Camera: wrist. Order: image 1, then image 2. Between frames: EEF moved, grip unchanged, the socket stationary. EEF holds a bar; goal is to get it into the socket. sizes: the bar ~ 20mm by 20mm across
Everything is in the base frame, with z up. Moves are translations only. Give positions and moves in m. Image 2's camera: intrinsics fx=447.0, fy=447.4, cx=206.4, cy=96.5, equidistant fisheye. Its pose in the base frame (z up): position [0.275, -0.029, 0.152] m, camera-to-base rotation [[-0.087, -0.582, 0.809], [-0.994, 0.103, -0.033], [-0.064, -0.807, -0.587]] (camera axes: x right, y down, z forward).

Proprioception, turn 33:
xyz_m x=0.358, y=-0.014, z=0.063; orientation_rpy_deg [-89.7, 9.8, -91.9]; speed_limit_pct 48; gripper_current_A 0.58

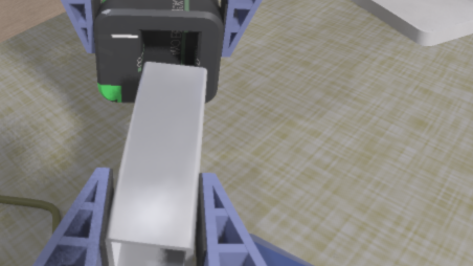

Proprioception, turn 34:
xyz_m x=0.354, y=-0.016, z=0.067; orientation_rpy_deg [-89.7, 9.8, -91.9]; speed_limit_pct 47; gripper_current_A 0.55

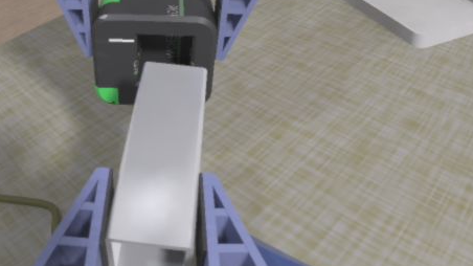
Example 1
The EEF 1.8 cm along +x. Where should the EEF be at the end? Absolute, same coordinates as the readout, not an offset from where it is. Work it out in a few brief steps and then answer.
Now at x=0.354, y=-0.016, z=0.067
Move by x=0.018, y=0.000, z=0.000
x: 0.354 + 0.018 = 0.372
y: -0.016 + 0.000 = -0.016
z: 0.067 + 0.000 = 0.067
Answer: x=0.372, y=-0.016, z=0.067
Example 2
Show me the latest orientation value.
[-89.7, 9.8, -91.9]
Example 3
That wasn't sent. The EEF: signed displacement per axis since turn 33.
x=-0.004, y=-0.002, z=0.004
